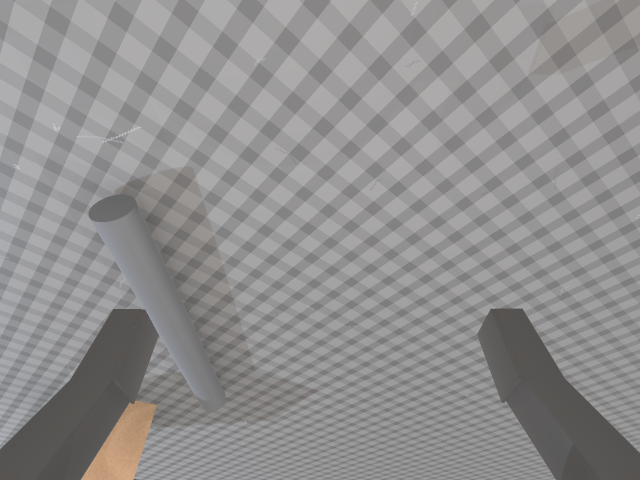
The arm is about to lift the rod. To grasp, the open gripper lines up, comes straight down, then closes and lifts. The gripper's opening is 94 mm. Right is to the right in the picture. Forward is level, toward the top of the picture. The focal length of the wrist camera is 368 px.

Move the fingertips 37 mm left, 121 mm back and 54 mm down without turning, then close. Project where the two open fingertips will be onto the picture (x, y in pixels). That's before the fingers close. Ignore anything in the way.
[182, 361] and [335, 361]

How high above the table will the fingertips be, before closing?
10 mm

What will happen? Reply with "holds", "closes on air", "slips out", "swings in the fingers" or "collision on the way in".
collision on the way in
